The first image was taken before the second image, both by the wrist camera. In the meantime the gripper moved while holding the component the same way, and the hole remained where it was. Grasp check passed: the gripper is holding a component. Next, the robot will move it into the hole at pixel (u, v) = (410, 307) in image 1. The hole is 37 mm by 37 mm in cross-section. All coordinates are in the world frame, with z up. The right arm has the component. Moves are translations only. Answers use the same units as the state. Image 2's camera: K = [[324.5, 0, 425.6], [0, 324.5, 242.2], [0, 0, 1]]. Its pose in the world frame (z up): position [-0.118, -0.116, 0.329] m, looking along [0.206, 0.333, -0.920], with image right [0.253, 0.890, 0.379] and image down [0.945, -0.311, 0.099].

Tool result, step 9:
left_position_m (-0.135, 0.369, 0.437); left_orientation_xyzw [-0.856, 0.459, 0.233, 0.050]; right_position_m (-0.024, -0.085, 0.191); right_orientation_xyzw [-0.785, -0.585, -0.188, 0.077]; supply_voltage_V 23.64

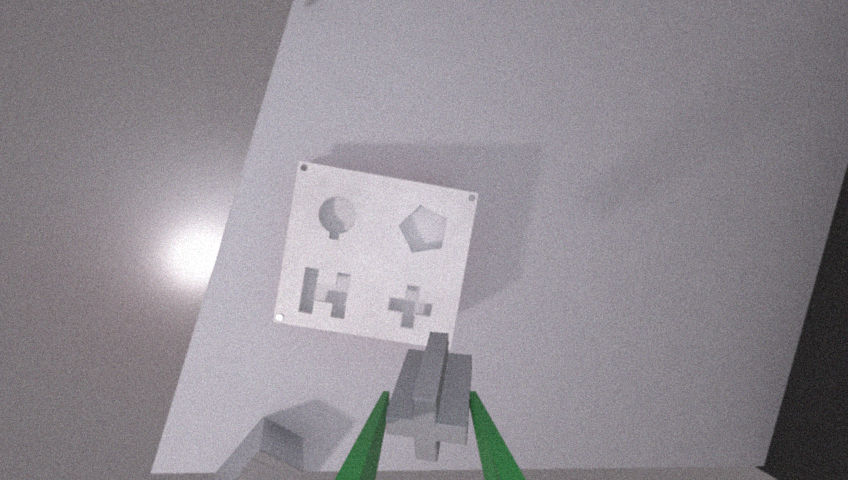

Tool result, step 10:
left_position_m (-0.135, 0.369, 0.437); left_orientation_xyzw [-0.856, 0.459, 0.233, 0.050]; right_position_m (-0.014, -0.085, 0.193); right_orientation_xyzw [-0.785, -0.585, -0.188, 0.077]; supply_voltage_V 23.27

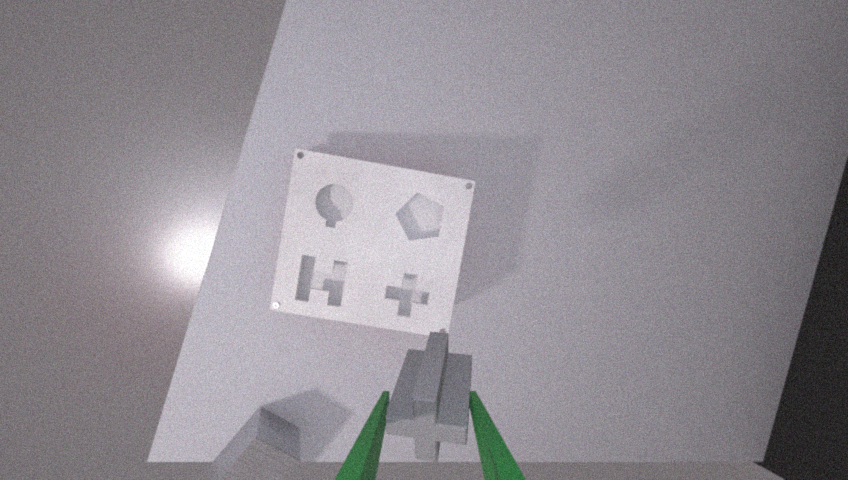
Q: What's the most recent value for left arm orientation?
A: [-0.856, 0.459, 0.233, 0.050]
